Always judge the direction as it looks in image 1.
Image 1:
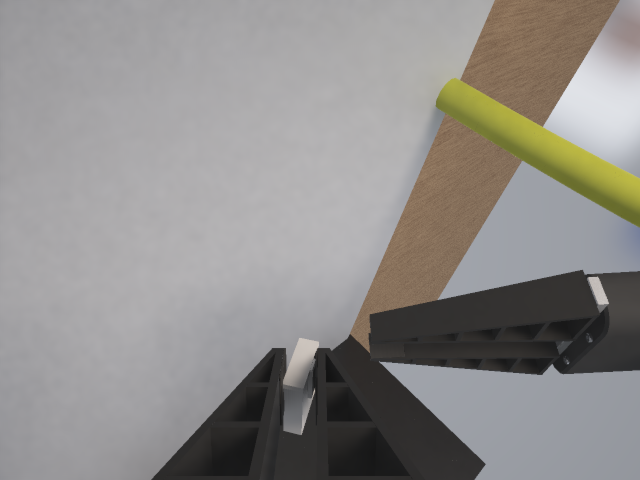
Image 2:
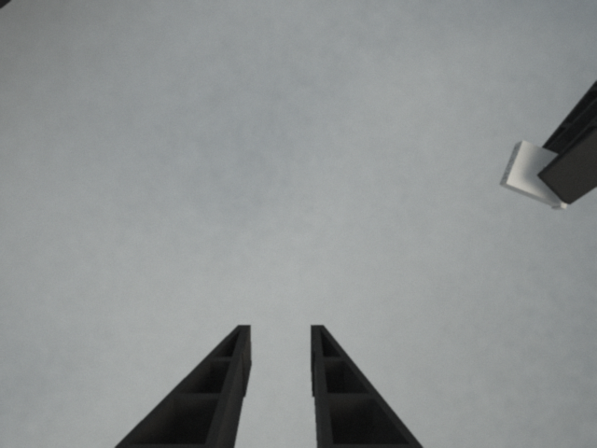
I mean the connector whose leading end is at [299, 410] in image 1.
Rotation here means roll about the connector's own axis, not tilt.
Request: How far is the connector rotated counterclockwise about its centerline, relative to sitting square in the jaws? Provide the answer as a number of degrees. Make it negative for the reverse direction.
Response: -14
